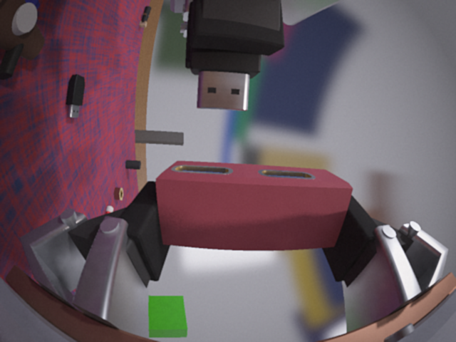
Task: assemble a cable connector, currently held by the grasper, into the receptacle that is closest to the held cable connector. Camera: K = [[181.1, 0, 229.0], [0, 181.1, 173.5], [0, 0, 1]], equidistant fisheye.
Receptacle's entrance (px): (201, 169)

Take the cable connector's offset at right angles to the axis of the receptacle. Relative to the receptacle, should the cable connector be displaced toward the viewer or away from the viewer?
Toward the viewer

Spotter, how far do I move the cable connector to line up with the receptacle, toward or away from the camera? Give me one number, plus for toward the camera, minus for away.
+3 mm
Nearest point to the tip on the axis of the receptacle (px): (204, 107)
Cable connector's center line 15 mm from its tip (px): (225, 56)
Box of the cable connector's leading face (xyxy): [195, 108, 248, 111]
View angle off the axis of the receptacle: 75°
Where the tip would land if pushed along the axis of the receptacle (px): (219, 167)
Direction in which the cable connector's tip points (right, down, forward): [-0.06, 0.95, 0.31]

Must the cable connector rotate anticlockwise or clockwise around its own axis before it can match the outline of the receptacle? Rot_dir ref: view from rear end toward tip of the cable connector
Clockwise

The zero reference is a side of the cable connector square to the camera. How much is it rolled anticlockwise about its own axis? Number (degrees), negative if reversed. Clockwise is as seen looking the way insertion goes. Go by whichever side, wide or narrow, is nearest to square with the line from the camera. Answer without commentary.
4

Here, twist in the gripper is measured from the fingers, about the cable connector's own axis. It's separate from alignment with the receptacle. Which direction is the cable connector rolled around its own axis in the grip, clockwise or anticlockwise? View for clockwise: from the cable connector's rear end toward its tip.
Clockwise
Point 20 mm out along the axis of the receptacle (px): (204, 93)

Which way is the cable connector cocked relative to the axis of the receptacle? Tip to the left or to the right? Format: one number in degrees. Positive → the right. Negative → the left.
0
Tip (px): (222, 109)
